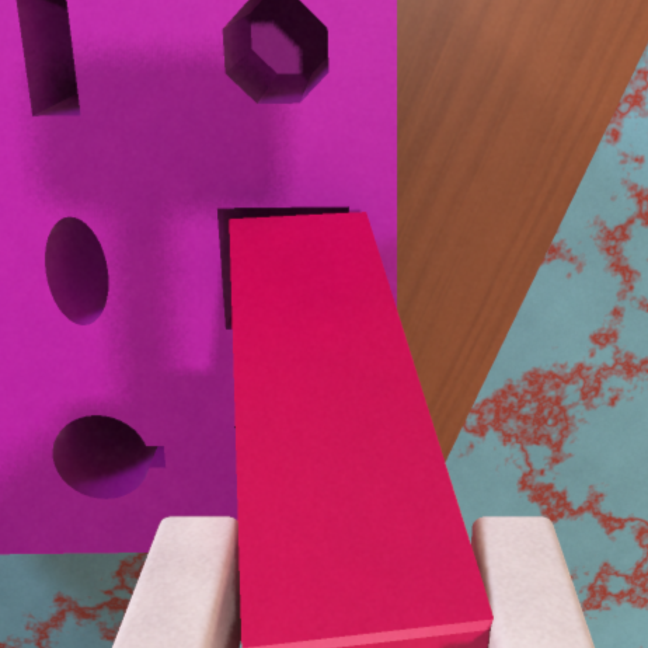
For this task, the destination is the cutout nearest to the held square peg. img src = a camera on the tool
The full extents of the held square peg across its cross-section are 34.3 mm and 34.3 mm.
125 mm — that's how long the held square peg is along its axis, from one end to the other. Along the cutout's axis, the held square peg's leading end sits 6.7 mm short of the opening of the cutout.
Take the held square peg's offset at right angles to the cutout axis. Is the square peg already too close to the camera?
Yes

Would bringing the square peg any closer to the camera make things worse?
Yes

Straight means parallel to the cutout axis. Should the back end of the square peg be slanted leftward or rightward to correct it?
It should be slanted leftward.

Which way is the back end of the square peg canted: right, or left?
It's canted right.

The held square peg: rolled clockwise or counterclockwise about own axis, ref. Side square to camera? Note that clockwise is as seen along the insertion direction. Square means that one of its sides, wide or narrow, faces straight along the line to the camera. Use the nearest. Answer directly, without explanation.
Clockwise

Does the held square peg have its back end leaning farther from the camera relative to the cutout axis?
Yes

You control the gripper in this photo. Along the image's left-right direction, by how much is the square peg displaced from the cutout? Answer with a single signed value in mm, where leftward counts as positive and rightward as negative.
-4 mm

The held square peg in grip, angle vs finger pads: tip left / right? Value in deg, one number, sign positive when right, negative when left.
-8

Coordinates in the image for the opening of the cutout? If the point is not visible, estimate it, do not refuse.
(285, 269)

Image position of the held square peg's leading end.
(299, 272)

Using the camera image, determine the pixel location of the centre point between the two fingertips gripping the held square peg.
(356, 567)

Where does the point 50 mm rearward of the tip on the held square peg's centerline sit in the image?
(318, 391)

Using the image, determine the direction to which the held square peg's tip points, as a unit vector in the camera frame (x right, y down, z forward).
[-0.14, -0.51, 0.85]

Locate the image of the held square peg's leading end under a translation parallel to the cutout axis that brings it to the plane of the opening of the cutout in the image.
(301, 264)

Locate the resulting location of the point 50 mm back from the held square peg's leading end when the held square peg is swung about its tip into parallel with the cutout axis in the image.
(284, 353)
